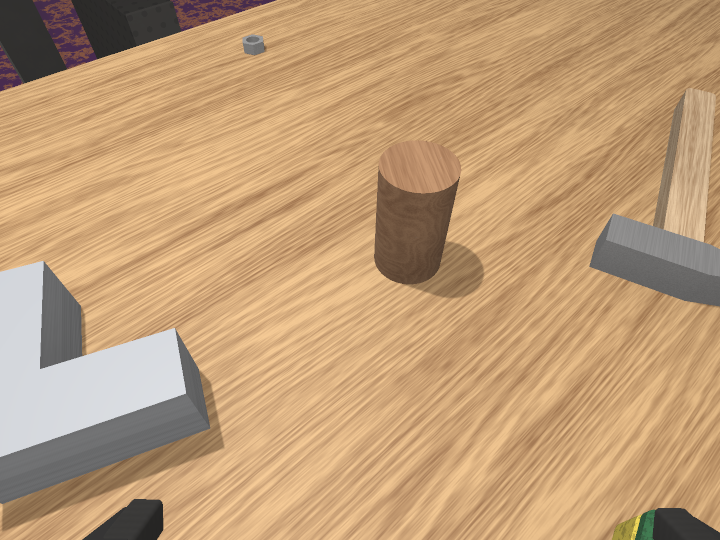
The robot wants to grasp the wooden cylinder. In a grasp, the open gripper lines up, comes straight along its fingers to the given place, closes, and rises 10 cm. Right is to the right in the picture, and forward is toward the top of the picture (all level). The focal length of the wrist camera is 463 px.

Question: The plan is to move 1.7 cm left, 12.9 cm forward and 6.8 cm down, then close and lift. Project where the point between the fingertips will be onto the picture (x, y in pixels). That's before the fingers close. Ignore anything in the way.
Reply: [344, 251]

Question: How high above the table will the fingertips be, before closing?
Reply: 1.4 cm

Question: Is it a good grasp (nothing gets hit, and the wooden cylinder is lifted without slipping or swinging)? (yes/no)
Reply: no
